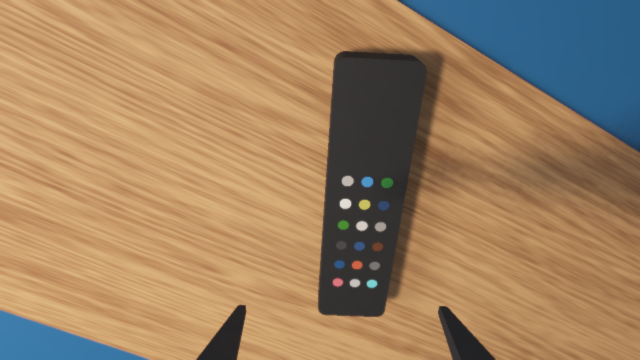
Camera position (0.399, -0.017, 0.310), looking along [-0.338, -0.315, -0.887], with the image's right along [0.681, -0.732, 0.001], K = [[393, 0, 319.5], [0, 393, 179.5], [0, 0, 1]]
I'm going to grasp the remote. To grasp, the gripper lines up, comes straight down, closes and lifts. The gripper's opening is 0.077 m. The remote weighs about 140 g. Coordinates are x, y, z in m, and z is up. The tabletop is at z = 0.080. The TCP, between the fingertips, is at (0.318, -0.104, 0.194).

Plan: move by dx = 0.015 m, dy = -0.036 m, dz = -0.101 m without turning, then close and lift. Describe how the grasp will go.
A finger hits the remote on the way in.

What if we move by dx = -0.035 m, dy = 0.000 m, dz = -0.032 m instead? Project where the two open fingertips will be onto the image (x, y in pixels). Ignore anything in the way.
(212, 298) and (366, 299)

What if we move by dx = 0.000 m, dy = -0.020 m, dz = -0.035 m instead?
(290, 275) and (445, 276)

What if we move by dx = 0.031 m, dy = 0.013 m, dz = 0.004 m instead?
(268, 250) and (486, 252)

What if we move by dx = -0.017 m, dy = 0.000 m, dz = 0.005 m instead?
(216, 340) and (407, 341)

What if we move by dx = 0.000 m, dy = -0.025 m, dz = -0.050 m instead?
(299, 261) and (443, 262)

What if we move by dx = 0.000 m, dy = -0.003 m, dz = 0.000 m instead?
(252, 311) and (443, 312)

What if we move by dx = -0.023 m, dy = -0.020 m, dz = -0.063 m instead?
(265, 265) and (399, 266)

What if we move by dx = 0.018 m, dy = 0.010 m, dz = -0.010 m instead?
(258, 251) and (450, 253)
